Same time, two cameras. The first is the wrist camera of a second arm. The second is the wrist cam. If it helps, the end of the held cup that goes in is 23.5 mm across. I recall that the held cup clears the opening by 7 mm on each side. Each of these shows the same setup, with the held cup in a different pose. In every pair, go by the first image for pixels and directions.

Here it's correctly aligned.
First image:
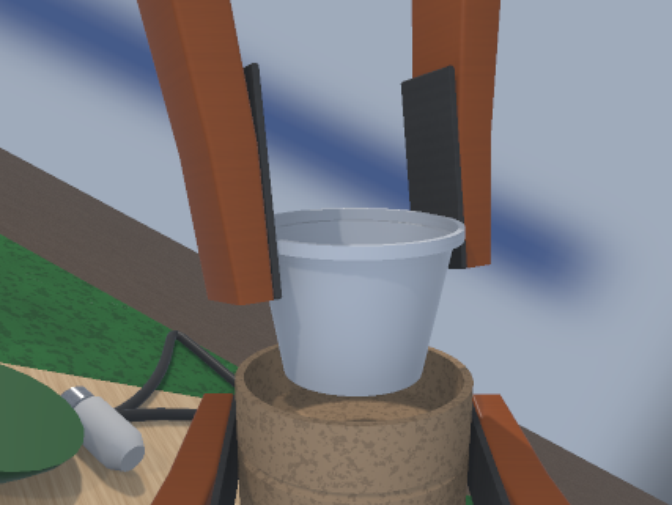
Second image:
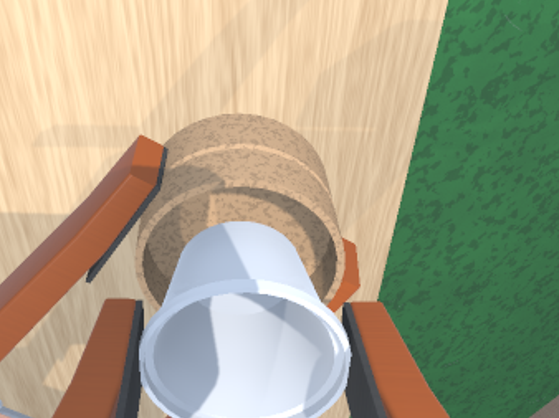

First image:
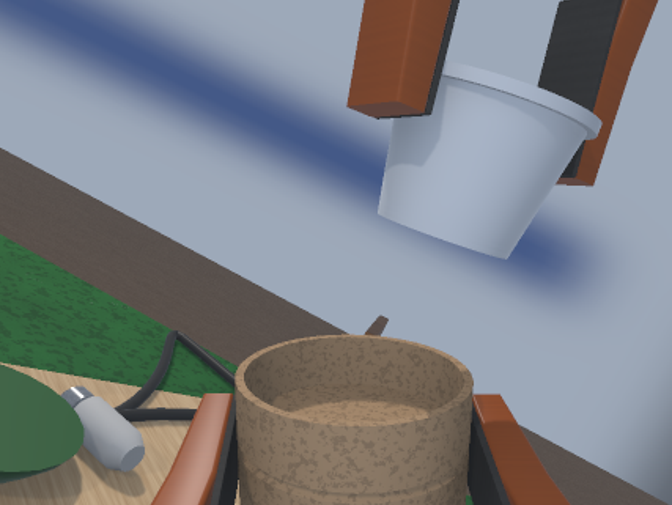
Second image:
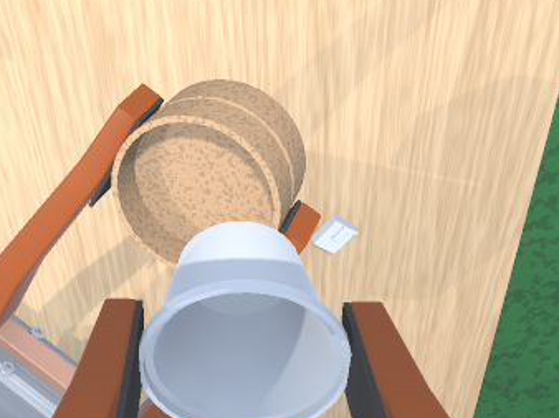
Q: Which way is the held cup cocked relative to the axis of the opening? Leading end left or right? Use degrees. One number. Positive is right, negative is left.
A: -19

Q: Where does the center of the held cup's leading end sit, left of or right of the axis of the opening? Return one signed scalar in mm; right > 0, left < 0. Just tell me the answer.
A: 14.5

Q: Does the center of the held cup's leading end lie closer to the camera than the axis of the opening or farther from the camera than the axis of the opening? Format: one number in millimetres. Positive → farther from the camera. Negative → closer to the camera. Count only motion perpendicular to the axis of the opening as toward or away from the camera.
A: 10.2
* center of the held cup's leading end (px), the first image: (441, 235)
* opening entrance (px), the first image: (352, 372)
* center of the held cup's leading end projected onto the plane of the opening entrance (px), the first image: (435, 355)

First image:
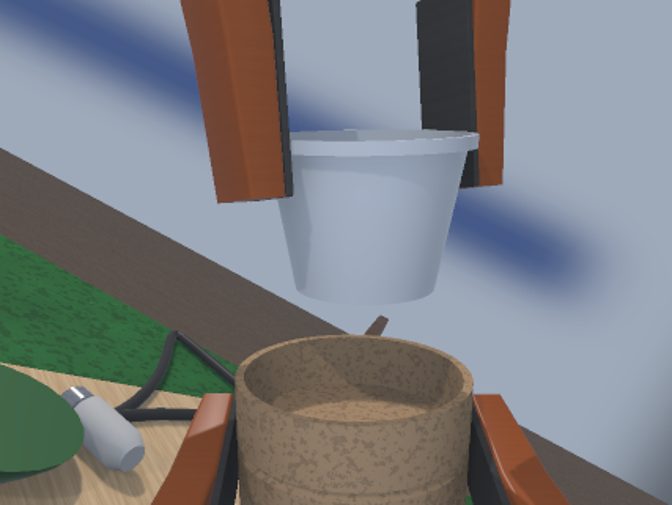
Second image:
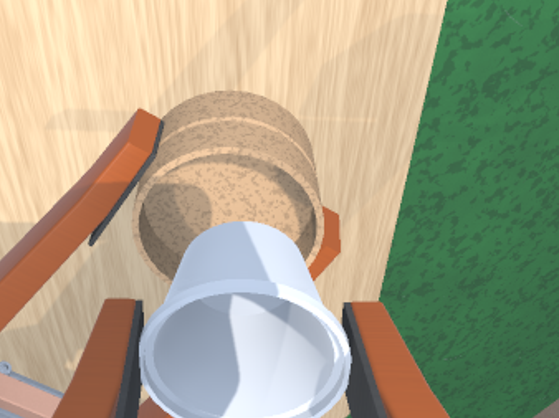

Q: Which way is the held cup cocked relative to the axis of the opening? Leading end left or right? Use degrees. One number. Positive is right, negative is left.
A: 0

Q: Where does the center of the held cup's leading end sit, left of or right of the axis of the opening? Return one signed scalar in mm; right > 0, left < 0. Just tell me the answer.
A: 1.8

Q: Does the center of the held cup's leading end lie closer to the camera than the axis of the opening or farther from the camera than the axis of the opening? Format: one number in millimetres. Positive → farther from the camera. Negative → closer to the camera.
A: 3.0
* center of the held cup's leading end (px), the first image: (364, 285)
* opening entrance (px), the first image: (352, 372)
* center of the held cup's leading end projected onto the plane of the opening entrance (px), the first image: (363, 366)

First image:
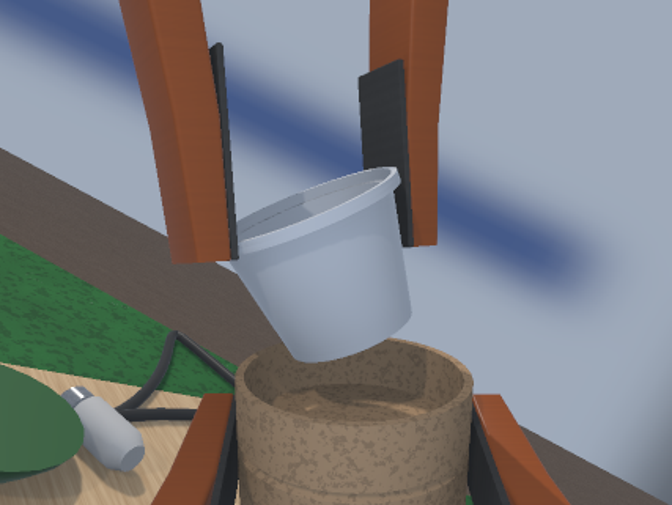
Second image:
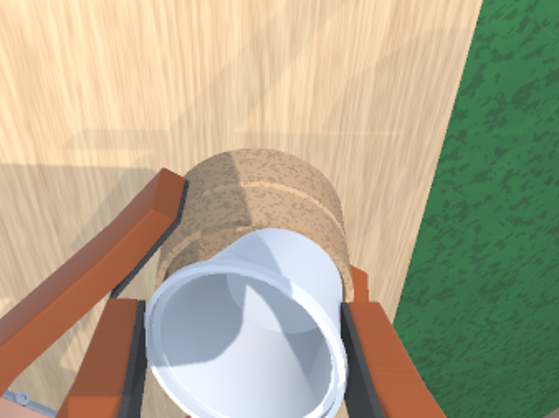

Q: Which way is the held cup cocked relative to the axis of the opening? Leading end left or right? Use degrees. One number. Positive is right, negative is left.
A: 21

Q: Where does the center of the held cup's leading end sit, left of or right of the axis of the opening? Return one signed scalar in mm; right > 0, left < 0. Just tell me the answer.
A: -0.4

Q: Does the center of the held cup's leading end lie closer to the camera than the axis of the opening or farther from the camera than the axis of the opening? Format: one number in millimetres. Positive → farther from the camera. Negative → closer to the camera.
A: 10.0
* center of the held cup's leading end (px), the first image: (350, 330)
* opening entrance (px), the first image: (352, 372)
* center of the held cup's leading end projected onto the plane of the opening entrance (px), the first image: (350, 352)

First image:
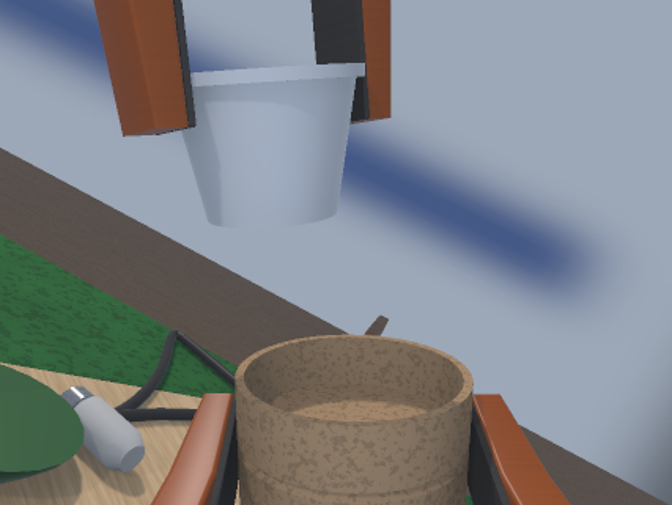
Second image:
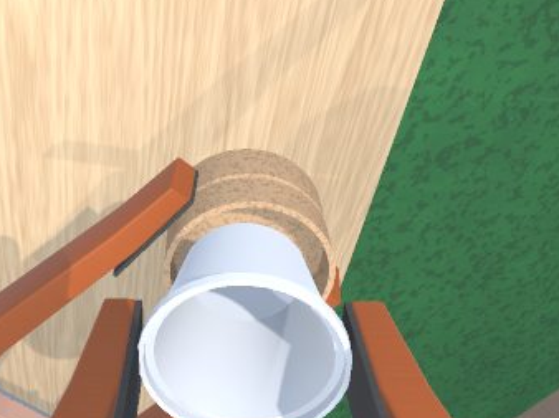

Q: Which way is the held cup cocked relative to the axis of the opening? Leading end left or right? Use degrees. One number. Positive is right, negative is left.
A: 3

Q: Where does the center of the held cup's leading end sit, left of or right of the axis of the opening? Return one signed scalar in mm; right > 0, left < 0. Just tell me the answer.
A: -14.0

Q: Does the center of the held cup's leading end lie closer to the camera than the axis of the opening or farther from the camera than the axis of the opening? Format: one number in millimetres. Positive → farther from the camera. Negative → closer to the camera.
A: 13.6
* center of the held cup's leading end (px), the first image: (272, 215)
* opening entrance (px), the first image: (352, 372)
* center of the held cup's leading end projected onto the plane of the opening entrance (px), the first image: (275, 346)

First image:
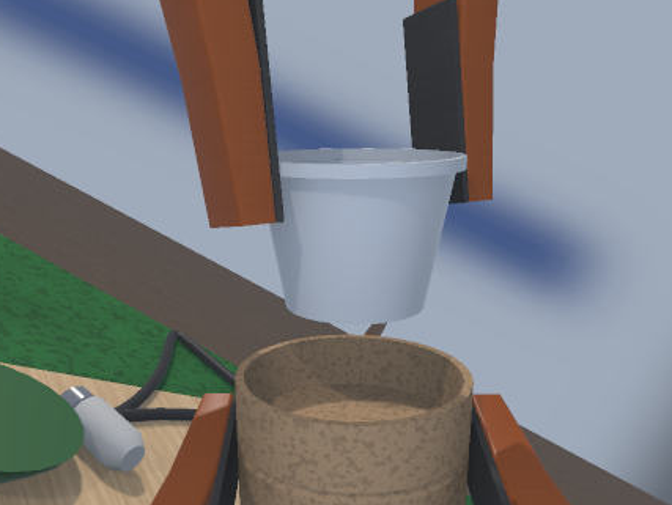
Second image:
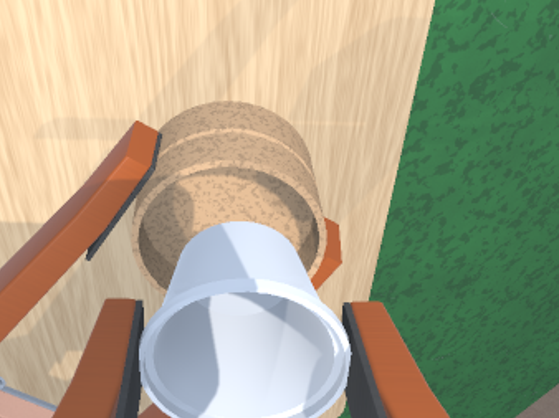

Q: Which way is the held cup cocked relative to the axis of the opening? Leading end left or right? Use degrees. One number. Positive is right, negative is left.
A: 0

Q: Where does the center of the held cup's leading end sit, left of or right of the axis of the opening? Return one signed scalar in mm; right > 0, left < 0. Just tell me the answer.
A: 0.2

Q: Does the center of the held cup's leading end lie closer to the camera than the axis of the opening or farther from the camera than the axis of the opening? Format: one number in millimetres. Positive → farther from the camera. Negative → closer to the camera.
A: 2.9
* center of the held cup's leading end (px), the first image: (354, 303)
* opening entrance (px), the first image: (352, 372)
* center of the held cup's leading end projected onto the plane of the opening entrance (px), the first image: (353, 366)
